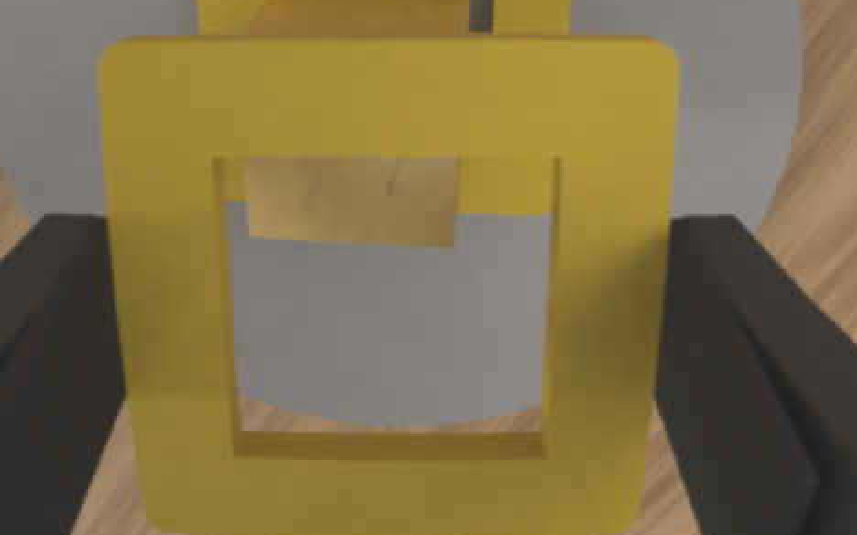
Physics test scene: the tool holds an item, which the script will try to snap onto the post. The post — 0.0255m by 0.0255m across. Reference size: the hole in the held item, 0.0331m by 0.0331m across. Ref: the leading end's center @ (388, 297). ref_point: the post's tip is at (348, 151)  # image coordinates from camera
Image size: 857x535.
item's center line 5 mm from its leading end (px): (387, 316)
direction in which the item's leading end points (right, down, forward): [0.00, -0.21, 0.98]
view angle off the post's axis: 29 degrees
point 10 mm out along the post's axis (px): (335, 194)
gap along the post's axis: 17.4 mm
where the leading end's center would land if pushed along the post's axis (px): (403, 211)
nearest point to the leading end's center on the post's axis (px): (324, 230)
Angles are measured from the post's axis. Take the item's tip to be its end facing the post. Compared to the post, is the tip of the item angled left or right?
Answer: Left.
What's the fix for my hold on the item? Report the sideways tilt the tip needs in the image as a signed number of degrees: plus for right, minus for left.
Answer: 2°
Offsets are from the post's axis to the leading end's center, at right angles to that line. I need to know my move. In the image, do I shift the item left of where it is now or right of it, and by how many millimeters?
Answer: Left of it, 8.0 mm
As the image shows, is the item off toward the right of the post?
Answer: Yes
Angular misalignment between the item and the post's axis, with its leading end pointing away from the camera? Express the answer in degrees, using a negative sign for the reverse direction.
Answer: 14
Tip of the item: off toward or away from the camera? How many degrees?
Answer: Away, 14°
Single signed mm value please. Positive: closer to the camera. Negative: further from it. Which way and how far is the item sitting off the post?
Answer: -6.3
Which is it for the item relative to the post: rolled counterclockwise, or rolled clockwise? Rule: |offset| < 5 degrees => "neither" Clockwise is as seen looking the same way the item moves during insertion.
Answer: neither
